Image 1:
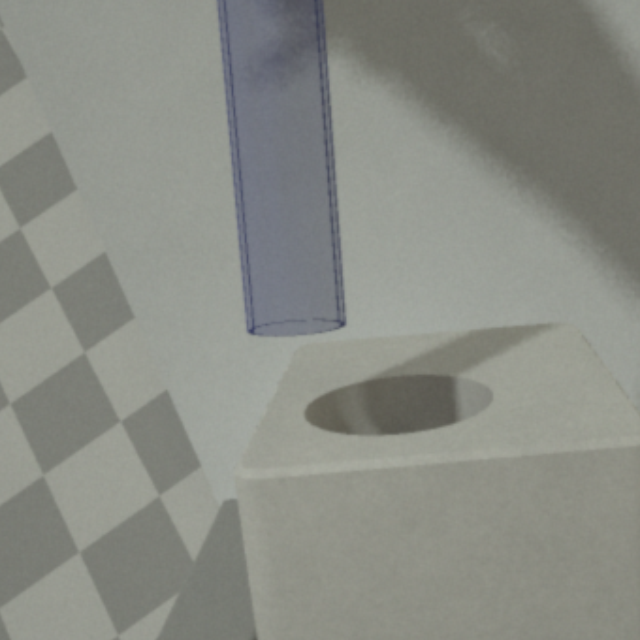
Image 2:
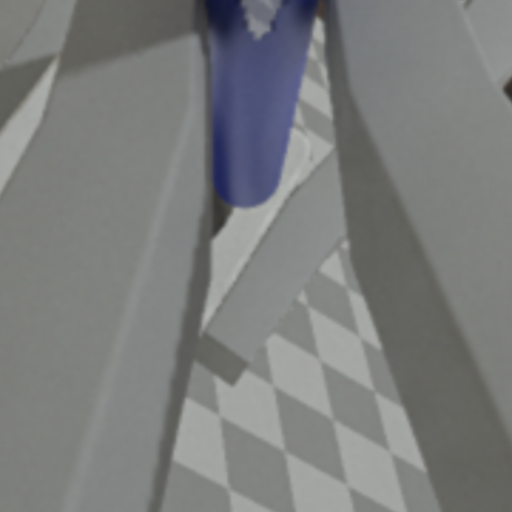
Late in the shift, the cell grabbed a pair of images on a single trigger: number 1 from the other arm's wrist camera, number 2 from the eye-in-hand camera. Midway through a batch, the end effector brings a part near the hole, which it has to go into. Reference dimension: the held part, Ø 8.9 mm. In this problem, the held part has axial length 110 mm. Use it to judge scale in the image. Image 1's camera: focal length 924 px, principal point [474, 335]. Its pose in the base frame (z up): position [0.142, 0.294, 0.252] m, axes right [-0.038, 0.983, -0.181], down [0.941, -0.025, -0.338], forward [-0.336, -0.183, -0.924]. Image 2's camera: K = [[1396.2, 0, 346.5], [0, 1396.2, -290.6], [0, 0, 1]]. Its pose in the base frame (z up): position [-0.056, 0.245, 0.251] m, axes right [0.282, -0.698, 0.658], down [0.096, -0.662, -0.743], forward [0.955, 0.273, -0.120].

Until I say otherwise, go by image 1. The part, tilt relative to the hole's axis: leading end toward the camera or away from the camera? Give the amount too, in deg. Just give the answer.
4 degrees toward
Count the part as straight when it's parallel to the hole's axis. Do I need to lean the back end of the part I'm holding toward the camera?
Yes.
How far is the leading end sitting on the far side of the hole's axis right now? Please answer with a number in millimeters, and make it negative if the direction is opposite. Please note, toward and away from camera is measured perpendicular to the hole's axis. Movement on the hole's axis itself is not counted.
-4.1
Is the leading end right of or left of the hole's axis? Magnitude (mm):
8.8 mm left
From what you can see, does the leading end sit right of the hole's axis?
no
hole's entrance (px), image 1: [399, 402]
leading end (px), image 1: [297, 327]
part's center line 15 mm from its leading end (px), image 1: [283, 159]
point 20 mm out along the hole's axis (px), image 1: [380, 198]
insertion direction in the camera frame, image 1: [0.07, 0.97, 0.24]
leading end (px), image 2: [246, 171]
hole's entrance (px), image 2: [167, 183]
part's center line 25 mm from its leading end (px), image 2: [250, 132]
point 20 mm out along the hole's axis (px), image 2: [172, 148]
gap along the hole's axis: 9.5 mm
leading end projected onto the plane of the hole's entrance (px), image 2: [241, 187]
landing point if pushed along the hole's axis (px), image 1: [309, 426]
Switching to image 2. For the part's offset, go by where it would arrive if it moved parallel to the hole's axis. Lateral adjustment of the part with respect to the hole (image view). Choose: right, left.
Left
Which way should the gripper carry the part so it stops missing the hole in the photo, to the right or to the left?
It should carry it to the left.
